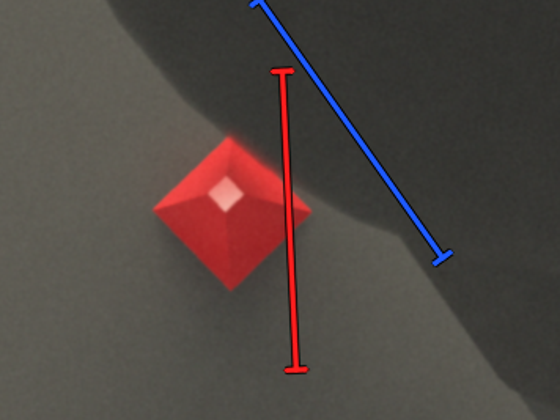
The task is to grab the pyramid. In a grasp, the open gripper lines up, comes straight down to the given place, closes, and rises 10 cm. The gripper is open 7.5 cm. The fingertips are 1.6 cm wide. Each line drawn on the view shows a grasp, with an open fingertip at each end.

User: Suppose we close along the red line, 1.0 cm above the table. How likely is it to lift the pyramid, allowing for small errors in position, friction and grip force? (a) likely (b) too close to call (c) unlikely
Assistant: c
